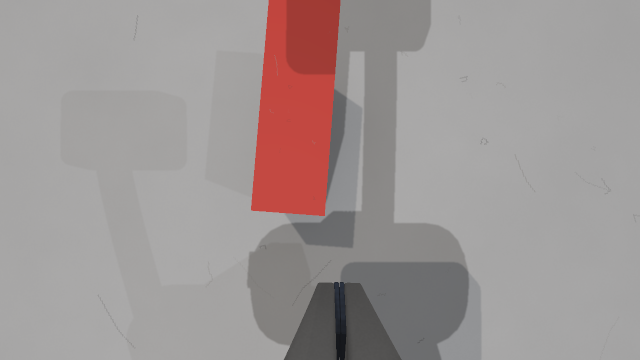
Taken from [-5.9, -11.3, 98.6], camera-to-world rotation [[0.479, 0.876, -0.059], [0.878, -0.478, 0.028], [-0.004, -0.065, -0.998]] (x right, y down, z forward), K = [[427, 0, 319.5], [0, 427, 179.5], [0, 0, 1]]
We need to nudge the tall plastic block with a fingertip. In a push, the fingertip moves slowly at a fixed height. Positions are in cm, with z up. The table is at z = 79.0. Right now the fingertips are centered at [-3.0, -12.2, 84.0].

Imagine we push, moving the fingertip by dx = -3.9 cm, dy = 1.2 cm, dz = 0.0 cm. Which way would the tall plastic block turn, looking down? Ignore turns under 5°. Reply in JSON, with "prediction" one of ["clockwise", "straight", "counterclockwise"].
{"prediction": "straight"}

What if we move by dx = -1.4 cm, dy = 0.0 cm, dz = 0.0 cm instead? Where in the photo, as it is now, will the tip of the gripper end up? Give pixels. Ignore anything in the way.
[318, 258]

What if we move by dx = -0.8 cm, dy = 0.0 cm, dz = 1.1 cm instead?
[327, 280]

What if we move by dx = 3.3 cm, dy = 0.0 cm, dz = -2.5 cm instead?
[377, 359]

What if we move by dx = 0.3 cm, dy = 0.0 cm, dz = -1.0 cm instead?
[340, 297]
